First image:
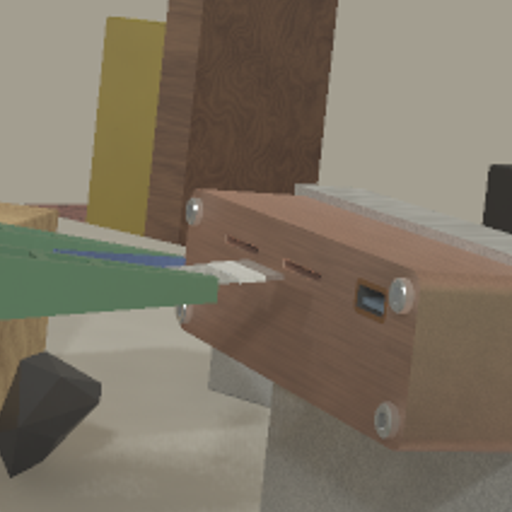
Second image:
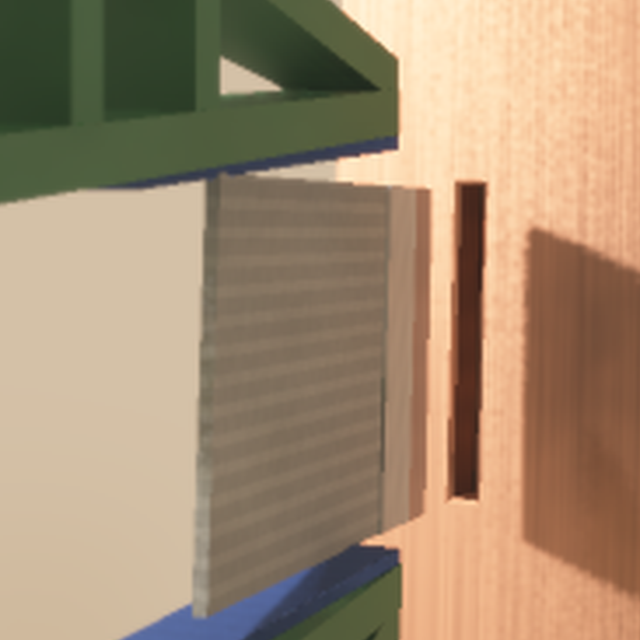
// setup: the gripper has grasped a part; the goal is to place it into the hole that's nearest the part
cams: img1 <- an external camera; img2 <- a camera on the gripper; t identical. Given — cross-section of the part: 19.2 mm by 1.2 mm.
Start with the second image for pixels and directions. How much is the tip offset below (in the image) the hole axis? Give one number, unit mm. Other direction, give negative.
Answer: 0.1
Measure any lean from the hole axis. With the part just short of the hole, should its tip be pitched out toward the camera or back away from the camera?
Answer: Out toward the camera
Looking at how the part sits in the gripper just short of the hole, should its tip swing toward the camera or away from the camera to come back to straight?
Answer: Its tip should swing 7.1° toward the camera.
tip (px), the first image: [265, 269]
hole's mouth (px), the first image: [301, 270]
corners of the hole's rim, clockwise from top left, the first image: [283, 259], [320, 275], [319, 282], [283, 266]
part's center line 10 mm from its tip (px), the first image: [222, 272]
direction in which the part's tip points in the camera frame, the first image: [0.94, -0.06, 0.35]
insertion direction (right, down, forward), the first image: [0.93, 0.07, 0.35]
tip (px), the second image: [419, 349]
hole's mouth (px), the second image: [466, 341]
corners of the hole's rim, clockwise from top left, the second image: [458, 185], [482, 185], [474, 500], [450, 498]
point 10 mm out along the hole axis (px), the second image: [409, 349]
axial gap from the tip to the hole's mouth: 8.5 mm
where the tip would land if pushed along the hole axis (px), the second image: [467, 343]
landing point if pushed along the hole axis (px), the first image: [301, 271]
